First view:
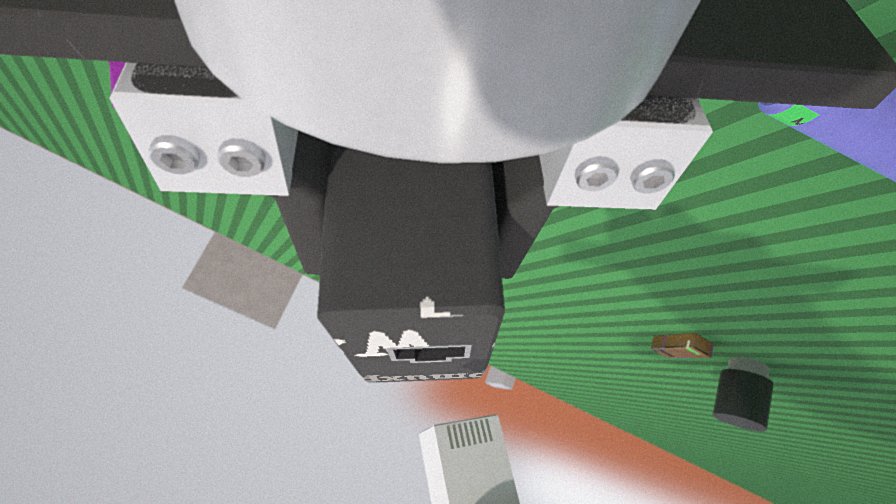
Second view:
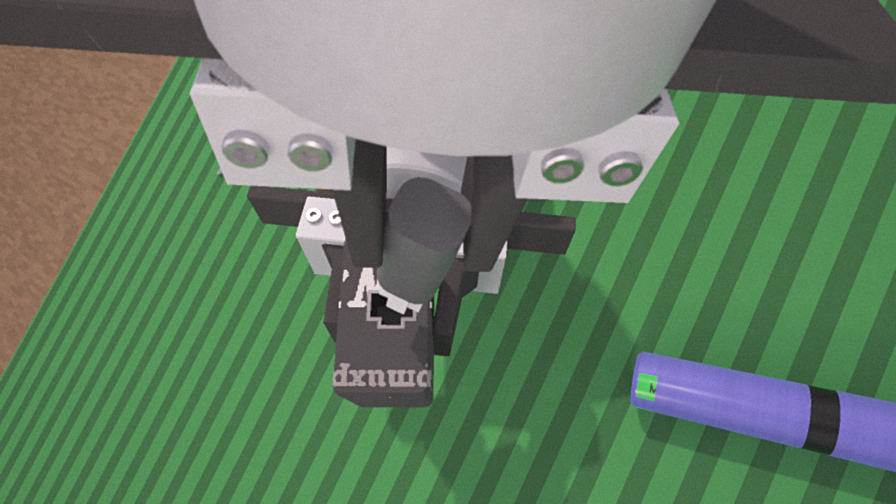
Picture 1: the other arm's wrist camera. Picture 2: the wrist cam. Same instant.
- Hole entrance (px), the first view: (429, 353)
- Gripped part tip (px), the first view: (458, 423)
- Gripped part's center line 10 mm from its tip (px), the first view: (472, 488)
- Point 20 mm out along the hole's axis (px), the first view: (433, 477)
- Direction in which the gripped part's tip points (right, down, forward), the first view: [-0.21, -0.88, 0.42]
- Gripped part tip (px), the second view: (403, 292)
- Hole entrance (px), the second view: (391, 305)
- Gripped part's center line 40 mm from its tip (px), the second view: (424, 234)
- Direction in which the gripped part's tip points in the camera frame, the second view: [-0.17, 0.36, 0.92]
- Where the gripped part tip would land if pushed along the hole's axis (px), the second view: (406, 304)
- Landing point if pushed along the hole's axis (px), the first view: (454, 351)

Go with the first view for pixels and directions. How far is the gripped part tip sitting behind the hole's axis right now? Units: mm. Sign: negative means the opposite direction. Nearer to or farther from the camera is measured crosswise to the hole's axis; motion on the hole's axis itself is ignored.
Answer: -0.3

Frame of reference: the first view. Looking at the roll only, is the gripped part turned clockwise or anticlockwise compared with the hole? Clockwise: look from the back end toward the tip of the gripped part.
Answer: Clockwise

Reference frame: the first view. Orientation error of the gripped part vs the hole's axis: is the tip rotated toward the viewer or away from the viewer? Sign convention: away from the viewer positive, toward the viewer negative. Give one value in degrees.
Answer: 0

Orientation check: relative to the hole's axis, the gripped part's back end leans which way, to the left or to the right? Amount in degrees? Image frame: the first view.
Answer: Right, 10 degrees

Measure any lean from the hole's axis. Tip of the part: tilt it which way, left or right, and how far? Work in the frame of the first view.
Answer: 10° to the right

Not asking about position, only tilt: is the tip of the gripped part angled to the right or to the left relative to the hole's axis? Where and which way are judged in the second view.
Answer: Left

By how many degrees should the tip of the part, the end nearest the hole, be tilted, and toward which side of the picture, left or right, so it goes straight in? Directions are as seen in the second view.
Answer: 9° to the right
